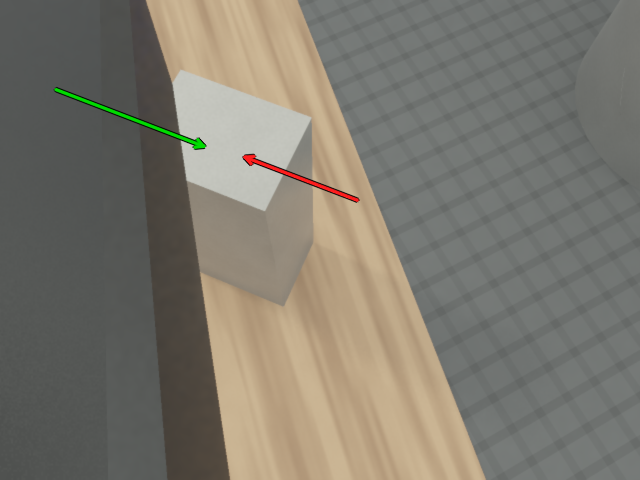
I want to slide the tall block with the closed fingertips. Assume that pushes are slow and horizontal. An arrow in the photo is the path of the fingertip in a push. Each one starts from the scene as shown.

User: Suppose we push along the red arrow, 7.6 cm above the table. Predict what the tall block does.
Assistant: It starts to tip over.

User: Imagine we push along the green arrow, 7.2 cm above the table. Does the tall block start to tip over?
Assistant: Yes.
